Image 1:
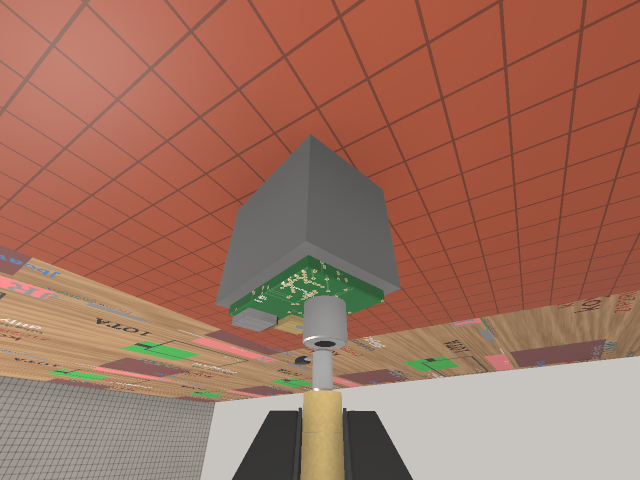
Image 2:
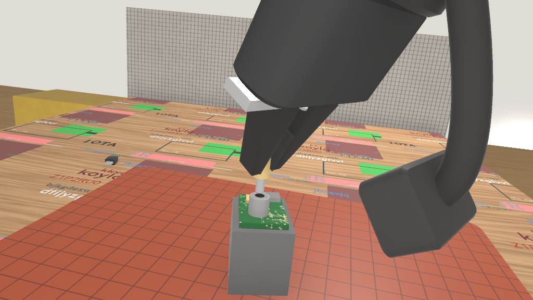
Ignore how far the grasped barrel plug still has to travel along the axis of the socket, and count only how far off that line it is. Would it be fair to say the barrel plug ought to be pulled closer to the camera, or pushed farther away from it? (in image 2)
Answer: pulled
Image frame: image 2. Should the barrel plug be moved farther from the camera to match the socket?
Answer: No
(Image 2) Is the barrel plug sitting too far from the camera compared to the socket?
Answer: Yes
